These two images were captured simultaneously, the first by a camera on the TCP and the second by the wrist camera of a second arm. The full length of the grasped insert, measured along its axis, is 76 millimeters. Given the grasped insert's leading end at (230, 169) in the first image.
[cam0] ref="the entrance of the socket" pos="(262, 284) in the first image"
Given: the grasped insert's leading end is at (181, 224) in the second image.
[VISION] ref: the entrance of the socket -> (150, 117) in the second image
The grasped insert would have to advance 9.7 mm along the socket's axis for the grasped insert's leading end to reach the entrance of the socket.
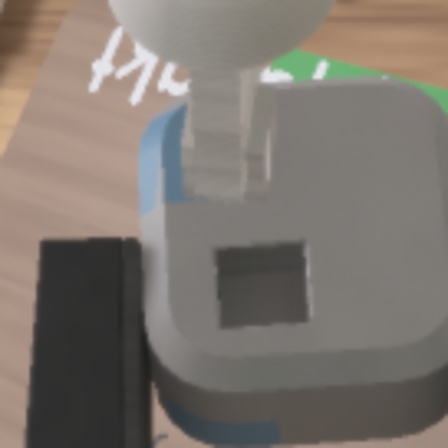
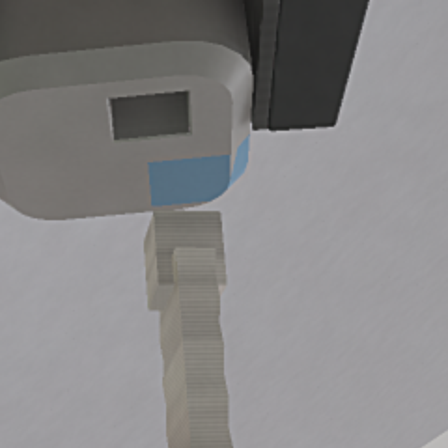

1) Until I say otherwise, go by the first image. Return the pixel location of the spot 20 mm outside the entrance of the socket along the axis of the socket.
(258, 177)
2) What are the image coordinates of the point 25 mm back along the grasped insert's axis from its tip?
(224, 6)
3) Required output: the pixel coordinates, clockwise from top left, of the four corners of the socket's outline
(215, 247), (304, 241), (310, 321), (219, 327)
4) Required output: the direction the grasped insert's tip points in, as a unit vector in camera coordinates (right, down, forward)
[-0.01, 0.51, 0.86]
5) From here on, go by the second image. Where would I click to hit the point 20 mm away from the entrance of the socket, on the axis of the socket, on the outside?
(165, 284)
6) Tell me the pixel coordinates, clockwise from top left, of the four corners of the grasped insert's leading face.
(153, 209), (220, 209), (207, 239), (143, 238)
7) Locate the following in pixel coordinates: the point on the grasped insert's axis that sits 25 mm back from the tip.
(197, 438)
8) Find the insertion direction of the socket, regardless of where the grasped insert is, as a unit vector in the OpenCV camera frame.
[-0.07, -0.95, 0.32]
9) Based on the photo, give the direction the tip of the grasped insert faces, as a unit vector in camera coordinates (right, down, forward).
[-0.06, -0.96, 0.28]
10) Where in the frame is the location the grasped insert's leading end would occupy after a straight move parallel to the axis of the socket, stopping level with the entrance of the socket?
(173, 149)
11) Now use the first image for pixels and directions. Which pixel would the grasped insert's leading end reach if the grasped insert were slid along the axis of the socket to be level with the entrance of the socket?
(233, 220)
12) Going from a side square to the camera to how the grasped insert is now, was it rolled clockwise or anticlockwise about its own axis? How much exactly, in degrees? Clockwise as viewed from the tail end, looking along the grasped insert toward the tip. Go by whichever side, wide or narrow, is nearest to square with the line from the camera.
clockwise, 9 degrees
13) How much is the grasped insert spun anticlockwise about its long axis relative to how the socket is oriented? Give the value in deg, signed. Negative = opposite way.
-11
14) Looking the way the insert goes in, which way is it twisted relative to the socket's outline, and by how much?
Clockwise, 11°
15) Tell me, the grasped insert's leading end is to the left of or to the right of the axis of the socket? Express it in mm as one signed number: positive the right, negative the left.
-2.4
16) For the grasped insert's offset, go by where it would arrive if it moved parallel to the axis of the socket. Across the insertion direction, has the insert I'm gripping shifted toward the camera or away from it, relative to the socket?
It has shifted away from the camera.
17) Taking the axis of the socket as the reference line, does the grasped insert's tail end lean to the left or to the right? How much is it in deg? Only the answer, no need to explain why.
right, 1 degree
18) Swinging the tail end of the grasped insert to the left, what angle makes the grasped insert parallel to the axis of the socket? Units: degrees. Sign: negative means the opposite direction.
1
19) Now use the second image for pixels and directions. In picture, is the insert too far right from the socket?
Yes
